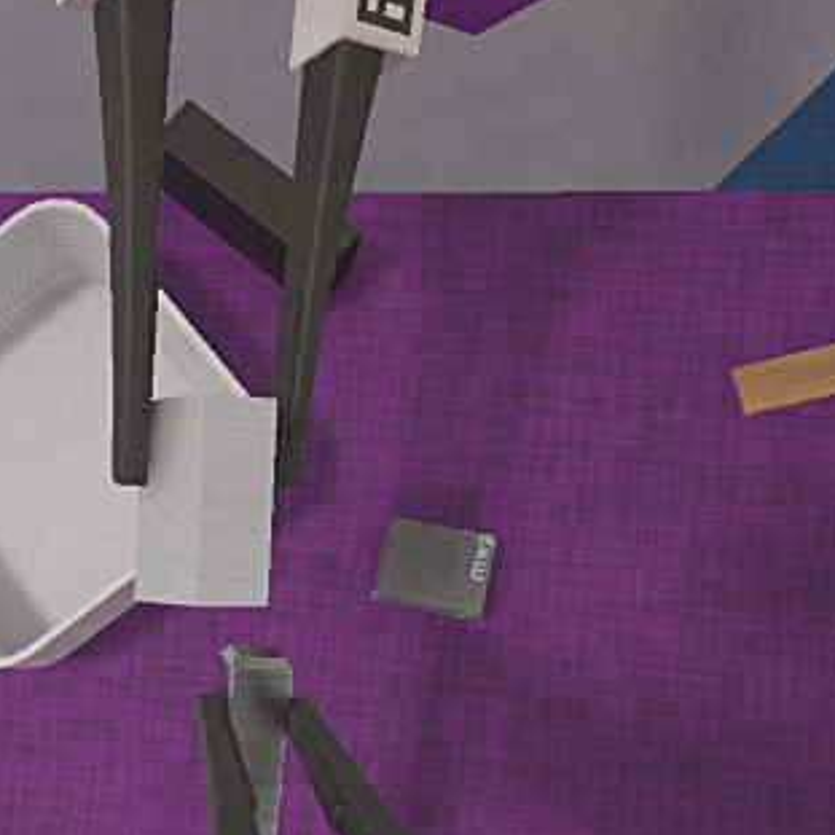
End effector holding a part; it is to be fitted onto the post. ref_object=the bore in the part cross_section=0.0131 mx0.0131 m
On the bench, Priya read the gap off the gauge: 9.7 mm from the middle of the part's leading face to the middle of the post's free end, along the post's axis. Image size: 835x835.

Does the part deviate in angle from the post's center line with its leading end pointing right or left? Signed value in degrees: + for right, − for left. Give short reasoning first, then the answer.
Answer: Leading end at (202, 601)
30 mm back along its center line: (208, 451)
If it were straight, that would be at (213, 450)
The difference has a component of 5.7 px left
At about 5.13 px/mm, that's 5.7 / 5.13 = 1.1 mm
Its back end leans asin(1.1 / 30) = 2° that way, so its leading end points right
Final answer: 2
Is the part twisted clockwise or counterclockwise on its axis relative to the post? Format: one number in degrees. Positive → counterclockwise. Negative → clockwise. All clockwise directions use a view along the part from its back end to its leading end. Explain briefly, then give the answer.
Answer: Across its leading end, its midline runs from (138, 601) to (262, 602)
Matched to the post, that would run from (134, 599) to (270, 603)
So it's rolled about 17° counterclockwise
Final answer: 17
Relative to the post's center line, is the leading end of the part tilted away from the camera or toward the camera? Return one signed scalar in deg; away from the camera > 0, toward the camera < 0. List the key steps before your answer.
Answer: If it were straight, the part would be seen about 80° from end-on
It's seen about 86° from end-on
Its back end leans 86 - 80 = 6° away from the camera, so its leading end points toward the camera
Final answer: -6
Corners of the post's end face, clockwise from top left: (226, 644), (276, 646), (288, 659), (235, 657)
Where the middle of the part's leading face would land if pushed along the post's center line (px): (199, 648)
